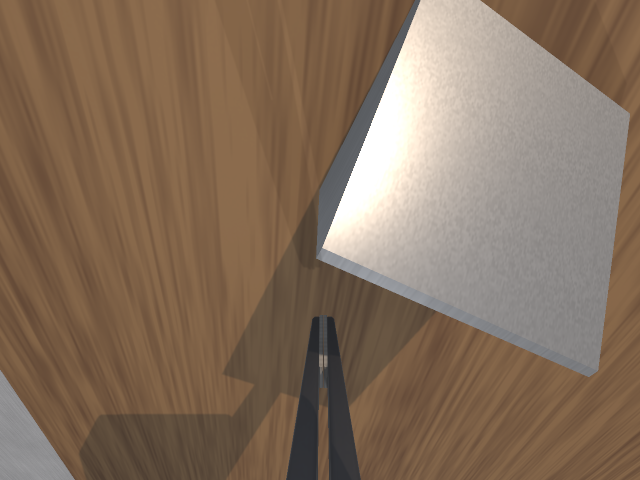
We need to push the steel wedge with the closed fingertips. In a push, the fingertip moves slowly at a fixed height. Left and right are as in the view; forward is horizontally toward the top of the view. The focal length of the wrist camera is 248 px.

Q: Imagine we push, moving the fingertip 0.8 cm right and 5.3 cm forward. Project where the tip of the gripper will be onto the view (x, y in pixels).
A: [357, 159]

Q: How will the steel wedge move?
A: It slides, and turns clockwise by about 25° (seen from above).

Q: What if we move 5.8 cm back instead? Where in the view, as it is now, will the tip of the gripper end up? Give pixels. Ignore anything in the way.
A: [322, 424]

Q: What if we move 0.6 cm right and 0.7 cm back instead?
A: [340, 341]
